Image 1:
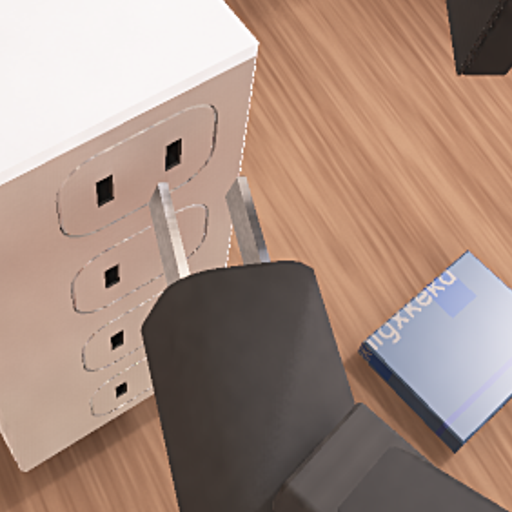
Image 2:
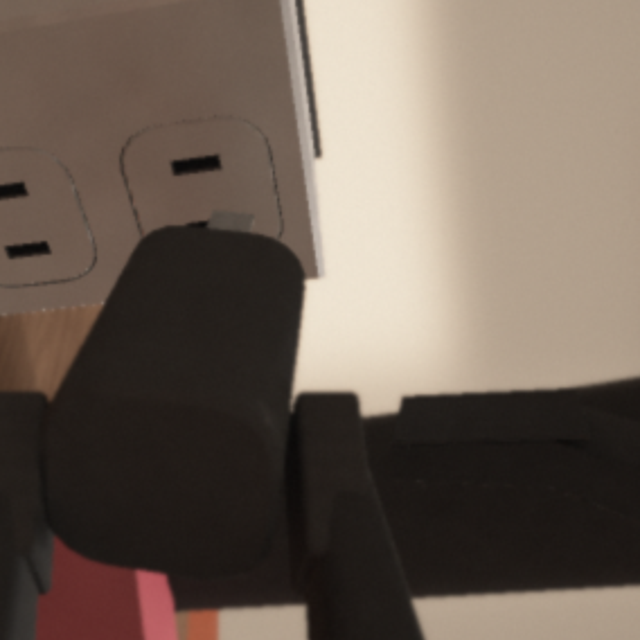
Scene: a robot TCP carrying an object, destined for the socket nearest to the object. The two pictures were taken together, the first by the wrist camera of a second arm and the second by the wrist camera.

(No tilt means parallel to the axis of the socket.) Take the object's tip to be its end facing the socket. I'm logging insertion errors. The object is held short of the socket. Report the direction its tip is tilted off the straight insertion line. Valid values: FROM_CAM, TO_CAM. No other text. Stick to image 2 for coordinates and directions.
FROM_CAM
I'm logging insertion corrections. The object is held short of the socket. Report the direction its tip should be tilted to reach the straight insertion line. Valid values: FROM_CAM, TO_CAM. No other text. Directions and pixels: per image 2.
TO_CAM
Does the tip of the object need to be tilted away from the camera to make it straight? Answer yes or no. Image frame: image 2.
no
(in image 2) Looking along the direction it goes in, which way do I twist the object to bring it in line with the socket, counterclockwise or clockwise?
Twist it 12° counterclockwise.
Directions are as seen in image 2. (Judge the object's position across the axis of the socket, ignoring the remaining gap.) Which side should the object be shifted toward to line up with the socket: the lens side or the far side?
the lens side
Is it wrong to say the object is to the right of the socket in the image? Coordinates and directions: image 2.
No
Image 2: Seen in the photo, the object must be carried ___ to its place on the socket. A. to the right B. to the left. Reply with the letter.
B
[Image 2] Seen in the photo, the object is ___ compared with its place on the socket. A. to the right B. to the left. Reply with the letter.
A
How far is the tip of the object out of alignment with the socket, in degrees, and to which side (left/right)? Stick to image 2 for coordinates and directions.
7 degrees, right
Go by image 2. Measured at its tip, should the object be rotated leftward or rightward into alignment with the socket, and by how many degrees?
Leftward, 7°
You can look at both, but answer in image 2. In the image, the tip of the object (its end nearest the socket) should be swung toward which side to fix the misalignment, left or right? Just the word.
left
